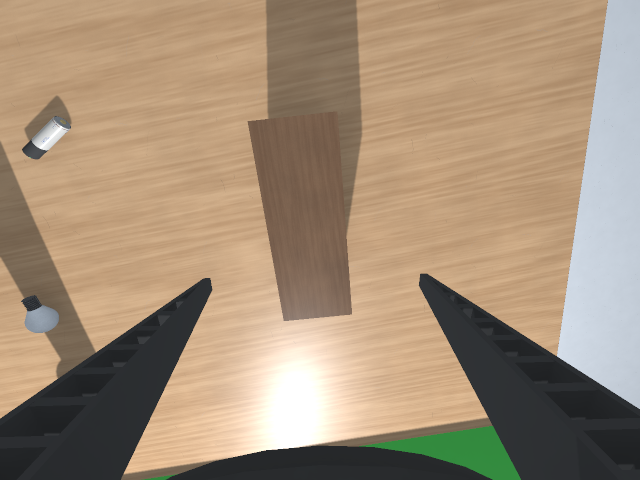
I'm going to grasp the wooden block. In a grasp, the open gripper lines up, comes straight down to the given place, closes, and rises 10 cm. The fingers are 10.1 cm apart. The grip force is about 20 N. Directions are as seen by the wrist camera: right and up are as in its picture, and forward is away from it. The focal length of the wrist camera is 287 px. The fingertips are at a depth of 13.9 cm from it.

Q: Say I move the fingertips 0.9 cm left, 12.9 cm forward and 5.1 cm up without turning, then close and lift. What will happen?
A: It's held firmly, and lifts cleanly.

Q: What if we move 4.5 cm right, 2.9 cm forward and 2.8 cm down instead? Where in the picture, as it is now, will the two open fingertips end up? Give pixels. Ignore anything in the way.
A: (307, 325) and (479, 320)

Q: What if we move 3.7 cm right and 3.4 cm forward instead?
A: (293, 275) and (460, 271)

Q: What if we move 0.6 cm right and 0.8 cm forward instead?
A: (228, 281) and (425, 277)

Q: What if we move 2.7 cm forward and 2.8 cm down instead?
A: (229, 325) and (403, 321)

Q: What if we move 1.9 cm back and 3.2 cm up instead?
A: (194, 213) and (434, 209)

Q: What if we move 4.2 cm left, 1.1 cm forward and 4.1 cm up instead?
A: (138, 202) and (331, 198)

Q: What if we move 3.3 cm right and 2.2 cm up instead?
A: (279, 237) and (486, 233)
